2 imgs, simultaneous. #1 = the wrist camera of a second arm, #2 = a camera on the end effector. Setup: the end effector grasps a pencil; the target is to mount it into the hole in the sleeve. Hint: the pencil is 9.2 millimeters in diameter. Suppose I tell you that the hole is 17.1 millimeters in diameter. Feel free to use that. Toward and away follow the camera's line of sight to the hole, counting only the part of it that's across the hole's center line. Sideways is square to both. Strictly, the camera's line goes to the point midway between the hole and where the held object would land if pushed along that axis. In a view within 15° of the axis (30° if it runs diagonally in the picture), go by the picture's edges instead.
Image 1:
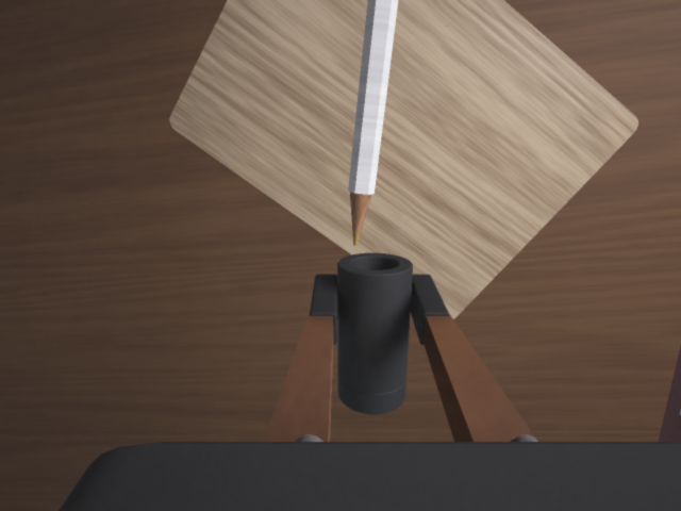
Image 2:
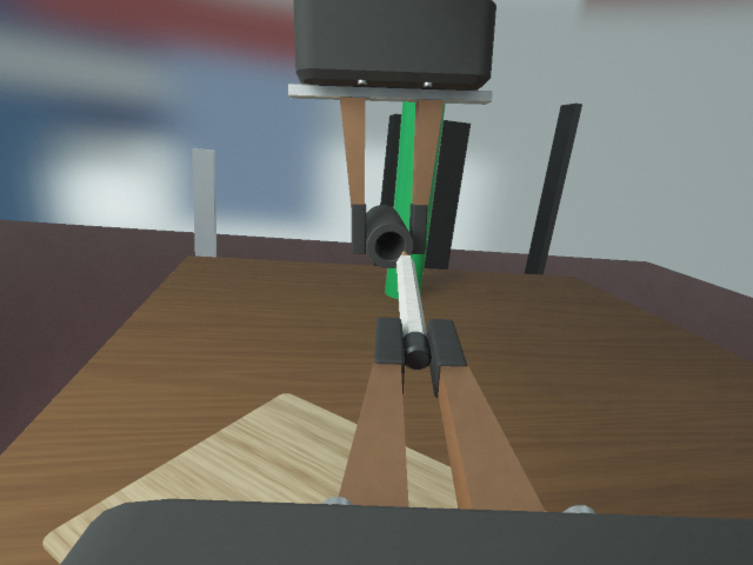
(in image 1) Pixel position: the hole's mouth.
[374, 262]
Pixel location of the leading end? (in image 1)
[354, 245]
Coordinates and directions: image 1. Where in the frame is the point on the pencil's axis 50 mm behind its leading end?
[371, 97]
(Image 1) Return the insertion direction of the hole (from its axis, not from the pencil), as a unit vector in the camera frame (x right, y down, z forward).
[0.00, 0.96, 0.30]
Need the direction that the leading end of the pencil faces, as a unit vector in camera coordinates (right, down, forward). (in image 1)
[-0.10, 0.95, 0.30]
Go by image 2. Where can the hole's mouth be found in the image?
[390, 246]
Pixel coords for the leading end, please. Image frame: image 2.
[404, 251]
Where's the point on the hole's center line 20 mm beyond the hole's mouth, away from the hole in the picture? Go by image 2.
[394, 257]
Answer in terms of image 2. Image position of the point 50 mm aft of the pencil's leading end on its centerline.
[407, 283]
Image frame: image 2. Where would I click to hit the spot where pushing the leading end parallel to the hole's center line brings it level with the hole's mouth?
[402, 249]
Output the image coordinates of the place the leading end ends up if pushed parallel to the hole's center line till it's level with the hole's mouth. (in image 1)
[354, 261]
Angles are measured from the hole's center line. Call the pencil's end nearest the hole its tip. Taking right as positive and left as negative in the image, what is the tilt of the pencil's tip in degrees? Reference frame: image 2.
5.2°
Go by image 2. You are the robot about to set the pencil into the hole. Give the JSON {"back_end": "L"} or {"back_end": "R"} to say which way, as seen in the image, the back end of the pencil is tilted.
{"back_end": "L"}
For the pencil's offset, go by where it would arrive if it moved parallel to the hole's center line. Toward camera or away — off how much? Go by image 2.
4.3 mm away from the camera.
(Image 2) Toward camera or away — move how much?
4.3 mm toward the camera.
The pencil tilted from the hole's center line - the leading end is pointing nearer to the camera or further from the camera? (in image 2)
Further
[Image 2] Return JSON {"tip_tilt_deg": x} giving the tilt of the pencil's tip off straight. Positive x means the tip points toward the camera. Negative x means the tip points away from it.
{"tip_tilt_deg": -2.6}
